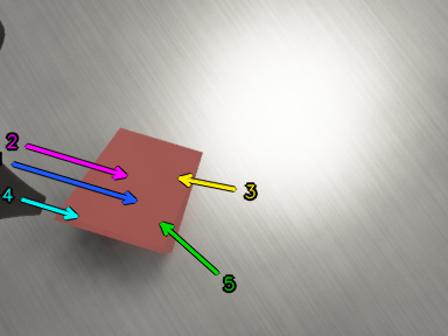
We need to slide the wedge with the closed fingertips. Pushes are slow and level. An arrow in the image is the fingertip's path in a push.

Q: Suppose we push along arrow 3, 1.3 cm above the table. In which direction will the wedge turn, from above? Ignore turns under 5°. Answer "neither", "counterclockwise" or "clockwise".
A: counterclockwise
